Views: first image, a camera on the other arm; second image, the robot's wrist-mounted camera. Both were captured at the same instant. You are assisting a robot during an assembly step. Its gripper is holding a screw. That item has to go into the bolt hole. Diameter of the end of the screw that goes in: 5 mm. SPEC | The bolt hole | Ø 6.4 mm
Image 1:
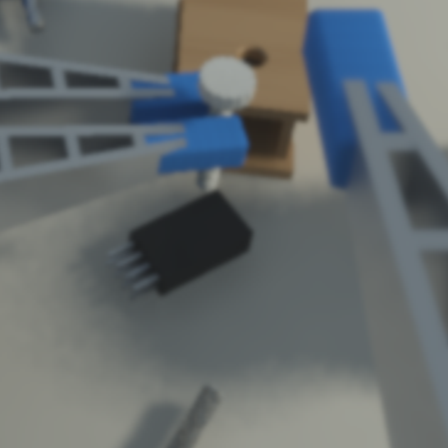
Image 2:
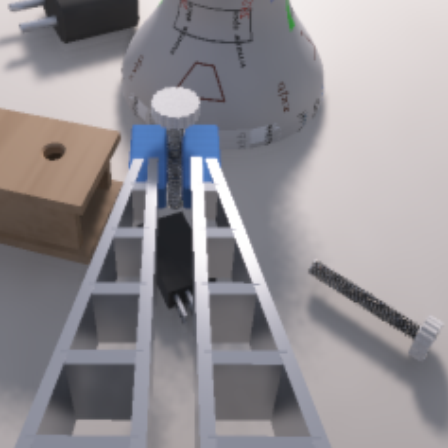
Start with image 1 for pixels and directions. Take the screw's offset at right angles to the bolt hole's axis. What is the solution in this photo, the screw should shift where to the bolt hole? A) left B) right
B

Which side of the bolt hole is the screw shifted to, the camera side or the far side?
The camera side, 42.6 mm.

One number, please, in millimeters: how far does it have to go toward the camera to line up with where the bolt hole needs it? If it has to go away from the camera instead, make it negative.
-42.6 mm

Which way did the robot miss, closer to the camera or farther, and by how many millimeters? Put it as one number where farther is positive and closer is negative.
-42.6 mm
